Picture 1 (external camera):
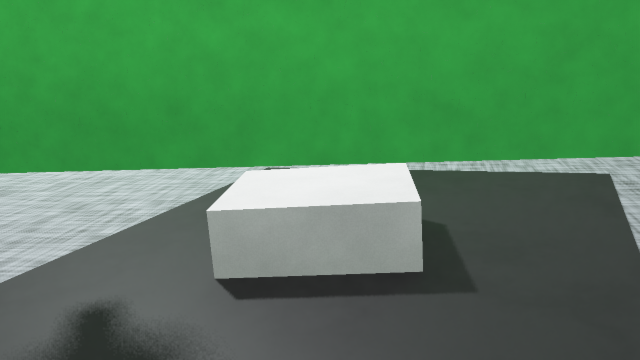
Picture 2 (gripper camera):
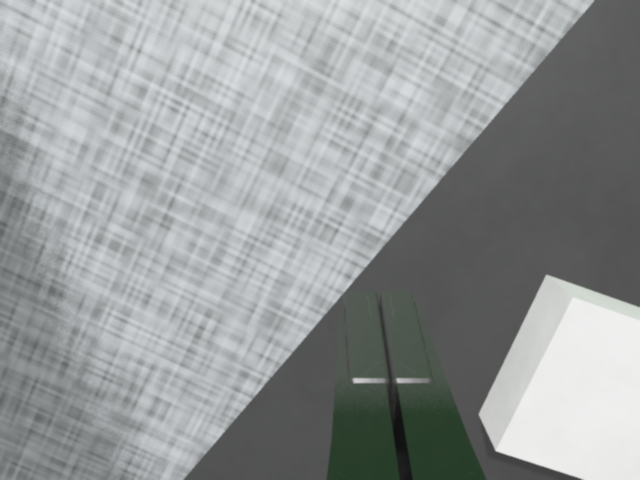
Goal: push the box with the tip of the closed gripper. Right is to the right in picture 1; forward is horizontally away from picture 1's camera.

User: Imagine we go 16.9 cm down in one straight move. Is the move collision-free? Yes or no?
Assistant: Yes
